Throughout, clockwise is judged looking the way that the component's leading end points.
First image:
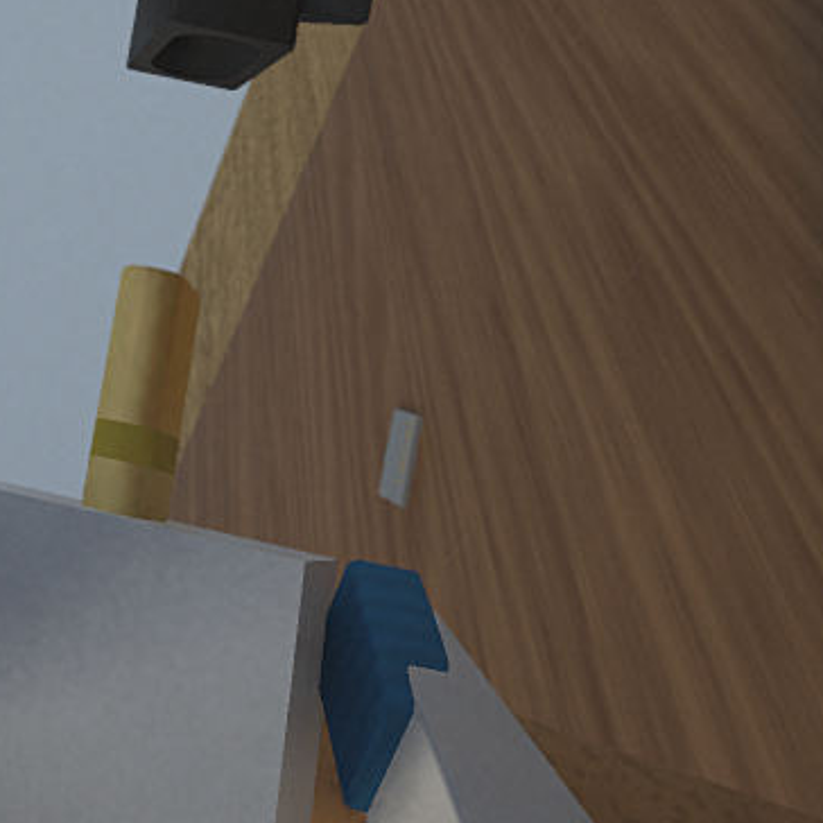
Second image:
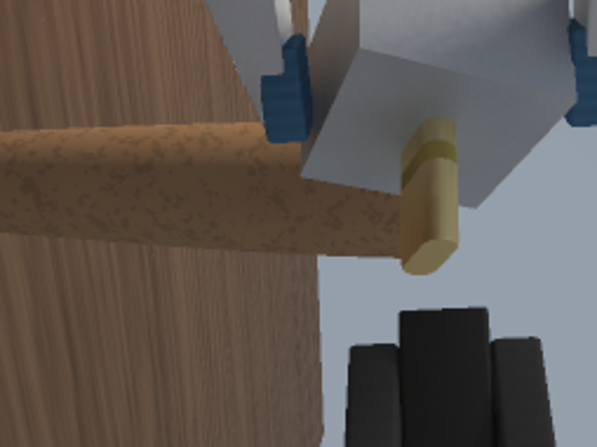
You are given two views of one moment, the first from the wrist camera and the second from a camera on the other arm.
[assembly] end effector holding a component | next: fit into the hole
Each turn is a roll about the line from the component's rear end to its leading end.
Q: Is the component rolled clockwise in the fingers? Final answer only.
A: no

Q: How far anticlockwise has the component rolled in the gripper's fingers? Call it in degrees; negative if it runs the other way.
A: 24
